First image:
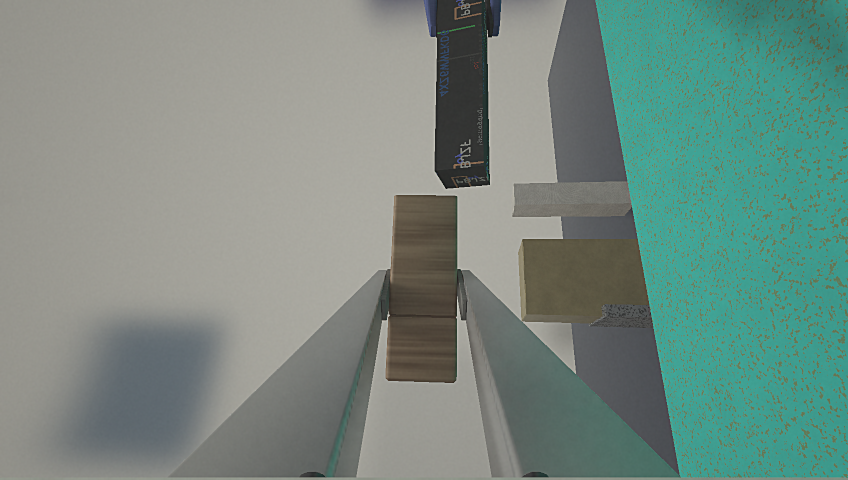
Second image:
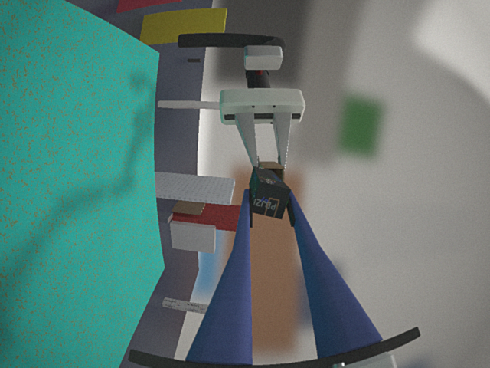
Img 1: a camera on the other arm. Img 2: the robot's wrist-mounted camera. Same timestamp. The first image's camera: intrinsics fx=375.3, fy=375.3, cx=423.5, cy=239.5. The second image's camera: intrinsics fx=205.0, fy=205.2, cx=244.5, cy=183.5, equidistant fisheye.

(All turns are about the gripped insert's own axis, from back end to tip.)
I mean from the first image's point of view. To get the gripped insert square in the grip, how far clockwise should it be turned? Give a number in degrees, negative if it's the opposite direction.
15
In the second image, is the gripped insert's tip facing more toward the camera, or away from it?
Away
